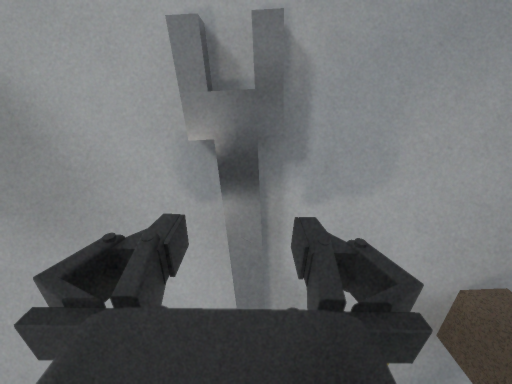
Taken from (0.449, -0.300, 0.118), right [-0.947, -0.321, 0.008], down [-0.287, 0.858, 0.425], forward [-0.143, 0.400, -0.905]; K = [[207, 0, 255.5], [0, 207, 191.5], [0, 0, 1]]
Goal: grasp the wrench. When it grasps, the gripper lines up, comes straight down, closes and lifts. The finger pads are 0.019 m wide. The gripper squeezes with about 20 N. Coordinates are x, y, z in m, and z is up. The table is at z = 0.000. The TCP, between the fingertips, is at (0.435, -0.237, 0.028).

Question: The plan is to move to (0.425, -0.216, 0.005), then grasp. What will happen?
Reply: It's held firmly, and lifts cleanly.

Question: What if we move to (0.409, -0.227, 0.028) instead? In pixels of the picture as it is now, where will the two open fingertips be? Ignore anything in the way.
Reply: (230, 255) and (328, 257)

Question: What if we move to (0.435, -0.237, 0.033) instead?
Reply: (184, 235) and (293, 237)

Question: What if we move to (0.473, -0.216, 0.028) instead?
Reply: (109, 241) and (212, 244)

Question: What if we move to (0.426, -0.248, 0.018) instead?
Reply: (213, 206) and (312, 208)
